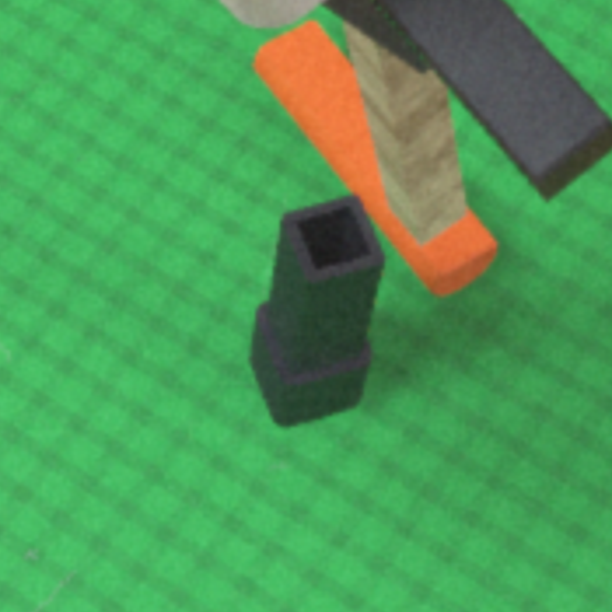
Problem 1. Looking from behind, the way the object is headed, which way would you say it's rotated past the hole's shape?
Counterclockwise.

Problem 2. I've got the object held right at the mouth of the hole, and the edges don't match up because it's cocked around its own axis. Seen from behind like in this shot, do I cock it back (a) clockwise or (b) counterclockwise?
a

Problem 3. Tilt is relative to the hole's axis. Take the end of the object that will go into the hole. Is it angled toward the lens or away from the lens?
Away from the lens

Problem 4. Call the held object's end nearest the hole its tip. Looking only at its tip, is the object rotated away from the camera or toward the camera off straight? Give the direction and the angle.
Away from the camera, 9°

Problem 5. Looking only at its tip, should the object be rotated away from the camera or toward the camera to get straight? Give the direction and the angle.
Toward the camera, 9°

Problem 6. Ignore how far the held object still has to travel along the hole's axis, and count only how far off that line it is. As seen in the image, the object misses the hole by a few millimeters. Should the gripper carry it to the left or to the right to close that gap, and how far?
To the left, 14 mm

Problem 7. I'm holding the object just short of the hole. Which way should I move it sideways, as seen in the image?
Left.

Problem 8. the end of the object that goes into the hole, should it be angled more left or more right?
left

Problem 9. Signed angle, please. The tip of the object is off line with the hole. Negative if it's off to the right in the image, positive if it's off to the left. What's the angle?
-12°
